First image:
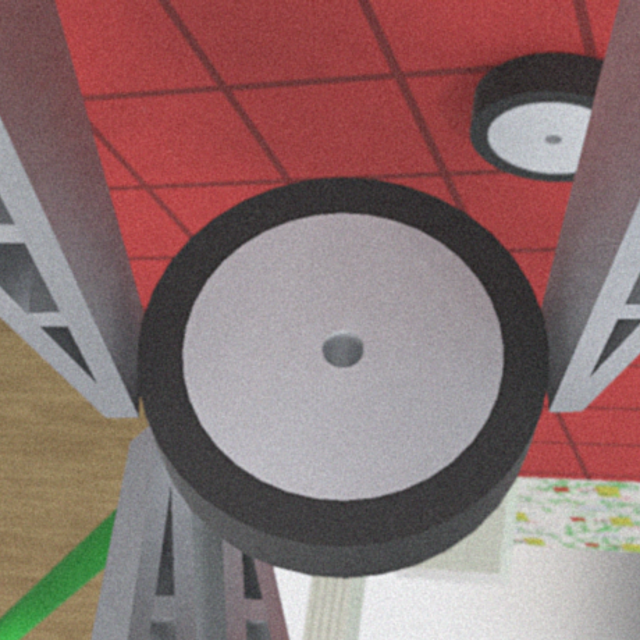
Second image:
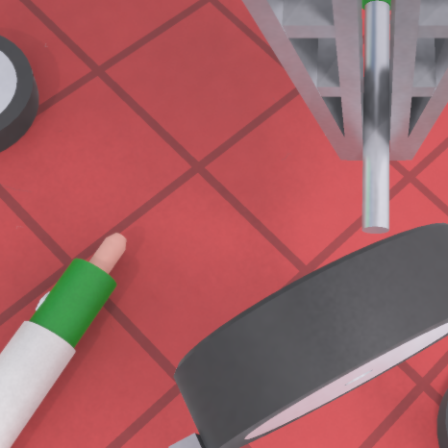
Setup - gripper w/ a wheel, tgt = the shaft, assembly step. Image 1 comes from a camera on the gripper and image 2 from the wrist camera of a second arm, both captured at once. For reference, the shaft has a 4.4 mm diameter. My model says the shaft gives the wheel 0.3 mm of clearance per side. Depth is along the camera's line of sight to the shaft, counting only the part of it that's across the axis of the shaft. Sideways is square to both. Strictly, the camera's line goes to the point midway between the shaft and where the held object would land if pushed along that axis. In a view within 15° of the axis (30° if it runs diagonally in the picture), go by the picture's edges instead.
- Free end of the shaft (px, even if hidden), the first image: (244, 419)
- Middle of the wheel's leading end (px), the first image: (343, 395)
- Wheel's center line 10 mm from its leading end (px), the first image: (343, 360)
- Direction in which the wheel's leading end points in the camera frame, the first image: [0.00, 0.41, 0.91]
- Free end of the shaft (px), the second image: (375, 230)
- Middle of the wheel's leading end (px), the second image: (319, 300)
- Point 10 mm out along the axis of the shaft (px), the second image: (375, 292)
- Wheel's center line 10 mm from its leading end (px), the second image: (349, 359)
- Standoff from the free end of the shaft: 11.3 mm
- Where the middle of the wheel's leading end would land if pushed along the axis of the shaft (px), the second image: (321, 229)
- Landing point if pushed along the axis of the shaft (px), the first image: (303, 427)
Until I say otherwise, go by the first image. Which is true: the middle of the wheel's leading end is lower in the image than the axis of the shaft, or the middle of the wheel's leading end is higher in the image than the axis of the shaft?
Lower
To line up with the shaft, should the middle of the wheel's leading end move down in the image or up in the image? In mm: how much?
Up, 5.8 mm
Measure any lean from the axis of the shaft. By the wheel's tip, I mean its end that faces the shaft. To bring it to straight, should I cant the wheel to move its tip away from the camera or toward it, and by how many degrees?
Tip toward the camera, 21°
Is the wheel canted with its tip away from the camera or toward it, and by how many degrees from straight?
Tip away from the camera, 21°
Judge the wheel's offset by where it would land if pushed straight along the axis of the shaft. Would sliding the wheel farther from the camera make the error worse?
Yes
